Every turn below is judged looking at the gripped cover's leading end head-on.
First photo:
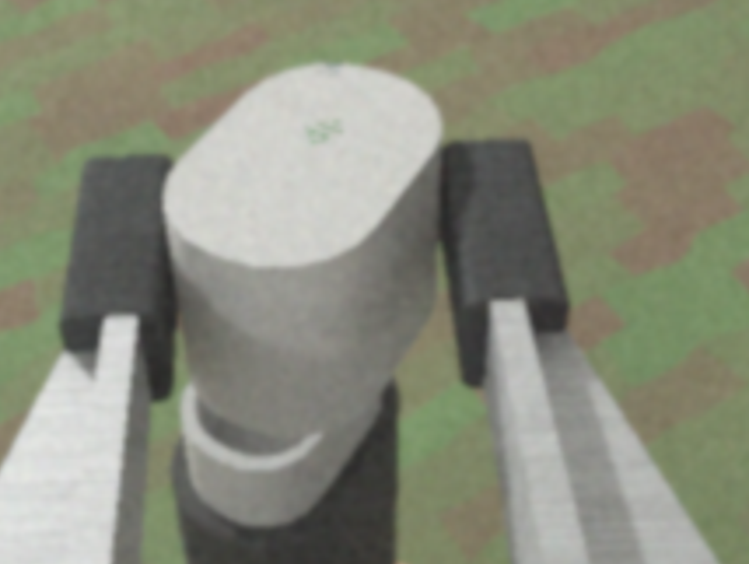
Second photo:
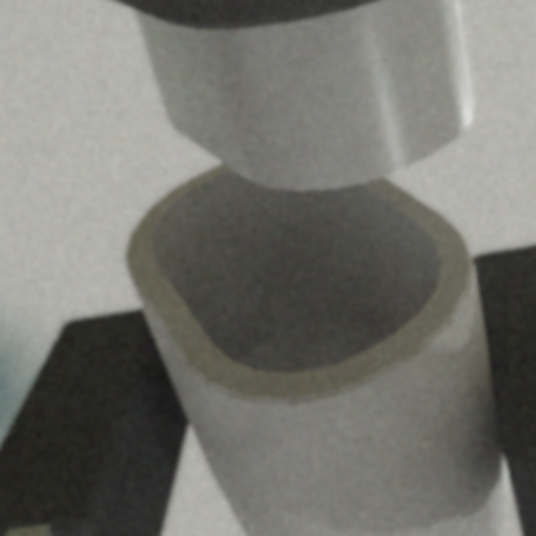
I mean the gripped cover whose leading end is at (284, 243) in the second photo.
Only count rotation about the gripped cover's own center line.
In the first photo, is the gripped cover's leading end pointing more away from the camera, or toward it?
away

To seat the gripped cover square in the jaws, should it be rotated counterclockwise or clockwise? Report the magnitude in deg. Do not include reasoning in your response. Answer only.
32° clockwise

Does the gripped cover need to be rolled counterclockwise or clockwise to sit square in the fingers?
clockwise
